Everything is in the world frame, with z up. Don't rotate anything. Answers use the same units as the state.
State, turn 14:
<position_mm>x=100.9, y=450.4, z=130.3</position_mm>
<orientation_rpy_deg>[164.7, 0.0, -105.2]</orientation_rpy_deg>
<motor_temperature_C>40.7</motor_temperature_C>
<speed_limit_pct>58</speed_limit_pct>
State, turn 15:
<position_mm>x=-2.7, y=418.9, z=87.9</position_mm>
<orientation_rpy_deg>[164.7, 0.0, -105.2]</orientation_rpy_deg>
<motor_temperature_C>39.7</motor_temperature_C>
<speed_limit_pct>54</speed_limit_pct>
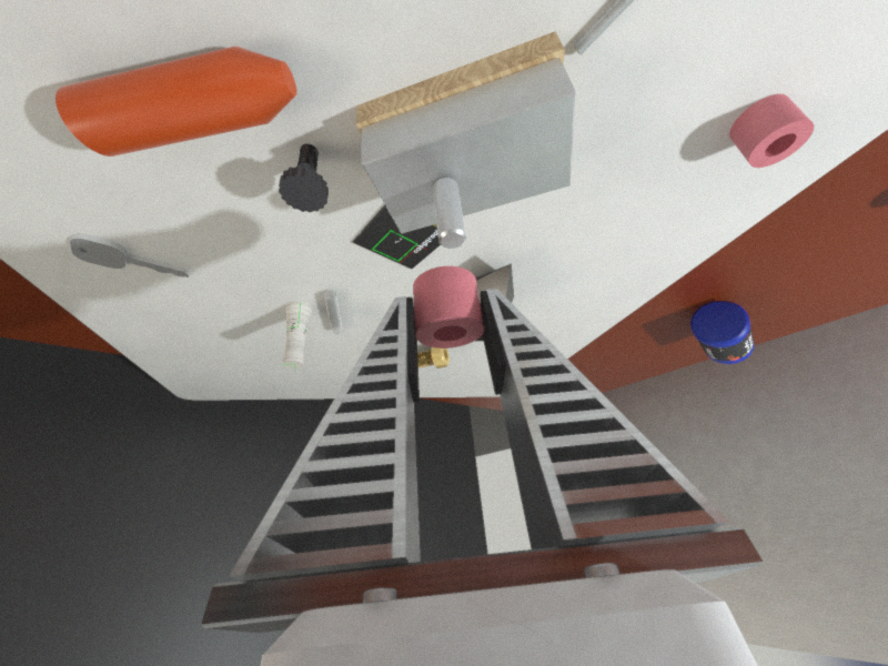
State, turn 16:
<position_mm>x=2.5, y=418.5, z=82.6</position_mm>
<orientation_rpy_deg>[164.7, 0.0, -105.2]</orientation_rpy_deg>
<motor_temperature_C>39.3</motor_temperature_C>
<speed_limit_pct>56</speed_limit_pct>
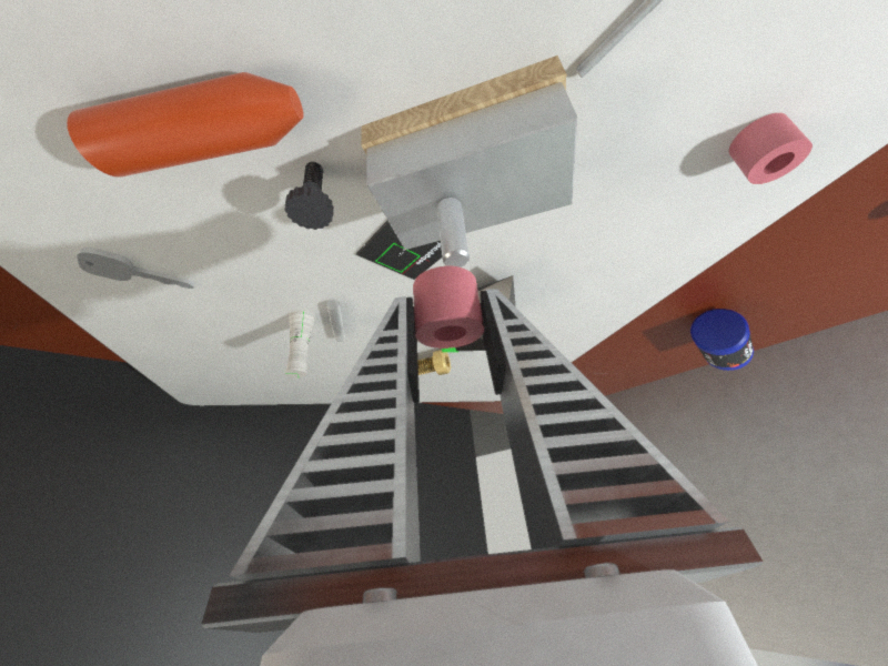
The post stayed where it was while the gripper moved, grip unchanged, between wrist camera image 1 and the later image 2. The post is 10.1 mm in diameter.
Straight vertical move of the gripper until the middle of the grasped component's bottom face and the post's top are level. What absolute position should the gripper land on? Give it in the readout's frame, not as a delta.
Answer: x=2.5, y=418.5, z=72.4
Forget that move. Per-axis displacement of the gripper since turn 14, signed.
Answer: x=-98.4, y=-31.9, z=-47.7
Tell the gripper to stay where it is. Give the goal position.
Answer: x=2.5, y=418.5, z=82.6
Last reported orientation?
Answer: [164.7, 0.0, -105.2]
